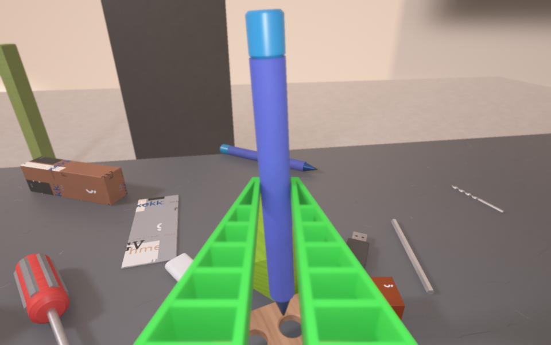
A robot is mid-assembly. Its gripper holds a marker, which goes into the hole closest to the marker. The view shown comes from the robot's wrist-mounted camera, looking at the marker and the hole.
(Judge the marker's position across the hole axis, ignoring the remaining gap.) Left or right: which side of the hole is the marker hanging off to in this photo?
left
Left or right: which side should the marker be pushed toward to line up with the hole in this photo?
right
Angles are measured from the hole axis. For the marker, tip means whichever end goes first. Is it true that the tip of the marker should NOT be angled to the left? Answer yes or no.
no
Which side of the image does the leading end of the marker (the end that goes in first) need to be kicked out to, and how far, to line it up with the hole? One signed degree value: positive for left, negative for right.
3°
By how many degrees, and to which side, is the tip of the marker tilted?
3° to the right
